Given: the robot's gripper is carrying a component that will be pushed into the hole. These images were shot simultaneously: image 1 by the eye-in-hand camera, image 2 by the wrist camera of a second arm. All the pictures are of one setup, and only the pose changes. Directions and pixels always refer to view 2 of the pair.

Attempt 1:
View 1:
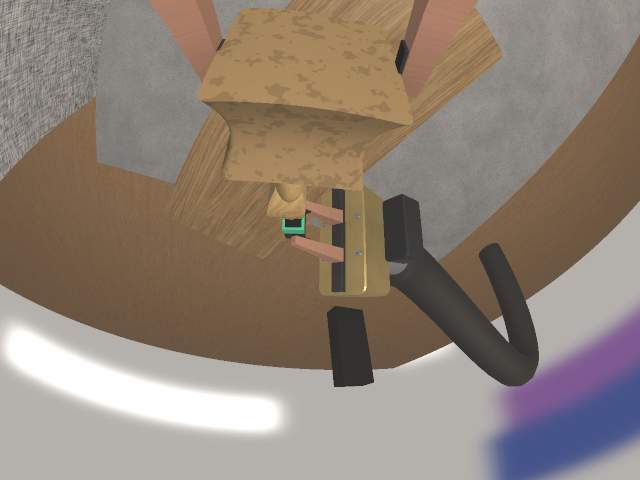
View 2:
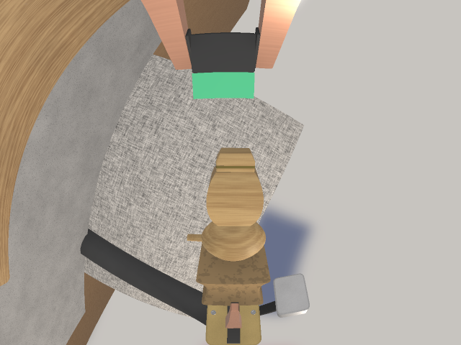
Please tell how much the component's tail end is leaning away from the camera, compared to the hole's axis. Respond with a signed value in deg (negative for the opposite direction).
-10
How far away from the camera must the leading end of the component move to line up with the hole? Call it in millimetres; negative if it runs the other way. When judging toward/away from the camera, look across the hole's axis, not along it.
-3
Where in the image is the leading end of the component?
(235, 150)
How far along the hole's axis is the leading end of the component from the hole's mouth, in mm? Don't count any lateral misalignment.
26 mm

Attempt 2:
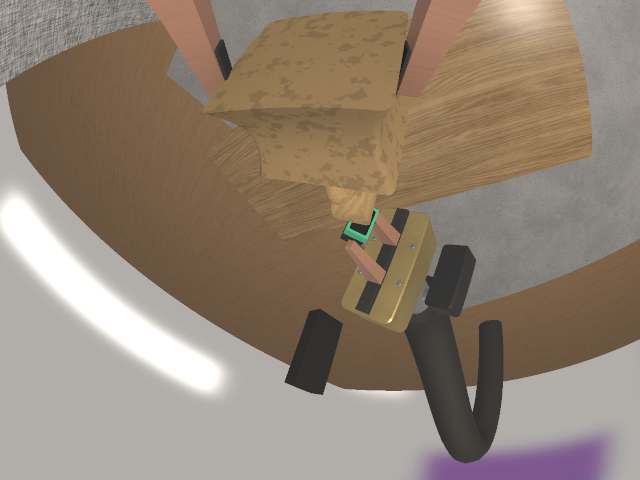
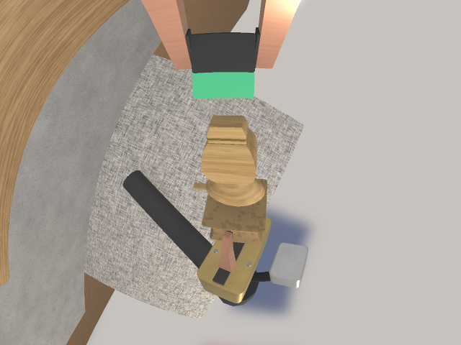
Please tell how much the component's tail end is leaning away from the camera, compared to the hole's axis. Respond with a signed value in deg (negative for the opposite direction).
19
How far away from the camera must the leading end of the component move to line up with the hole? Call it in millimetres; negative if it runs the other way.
-3
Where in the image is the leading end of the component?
(226, 120)
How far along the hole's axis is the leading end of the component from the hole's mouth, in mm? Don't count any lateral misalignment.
12 mm
